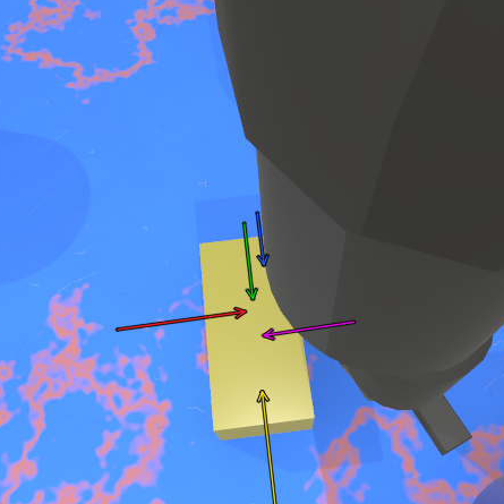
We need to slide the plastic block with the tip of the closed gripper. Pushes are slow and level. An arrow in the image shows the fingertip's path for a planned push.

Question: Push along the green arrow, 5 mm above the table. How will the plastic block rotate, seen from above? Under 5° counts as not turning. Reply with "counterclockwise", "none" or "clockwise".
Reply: none
